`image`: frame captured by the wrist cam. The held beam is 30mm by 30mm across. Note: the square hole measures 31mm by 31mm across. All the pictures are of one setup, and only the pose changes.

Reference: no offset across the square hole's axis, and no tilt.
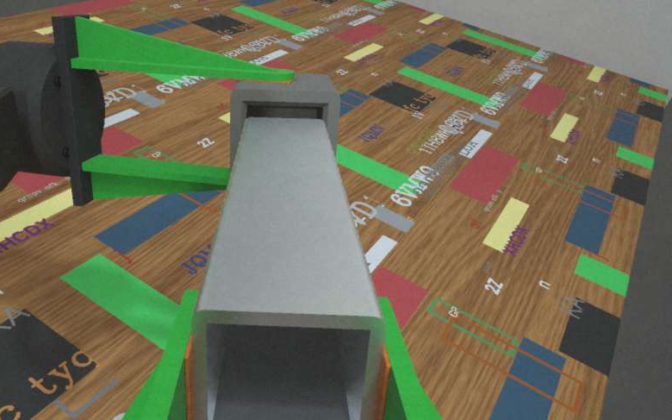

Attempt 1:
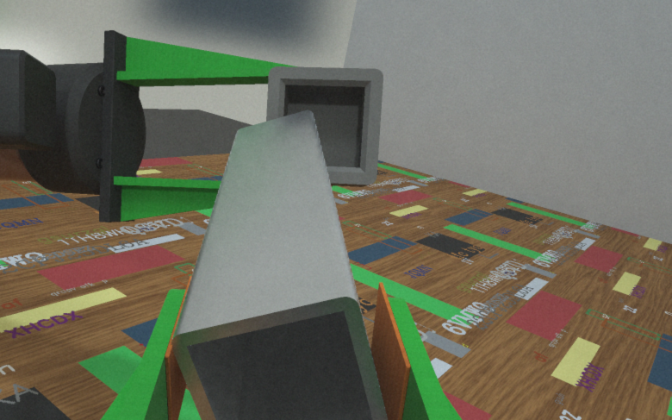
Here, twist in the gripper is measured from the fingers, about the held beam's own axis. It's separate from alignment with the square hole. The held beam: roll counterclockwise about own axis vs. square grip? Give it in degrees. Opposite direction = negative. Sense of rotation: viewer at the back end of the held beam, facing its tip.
17
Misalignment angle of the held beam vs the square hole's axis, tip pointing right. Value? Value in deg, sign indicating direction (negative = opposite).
-5
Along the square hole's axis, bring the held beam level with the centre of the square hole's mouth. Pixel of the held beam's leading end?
x=284, y=158
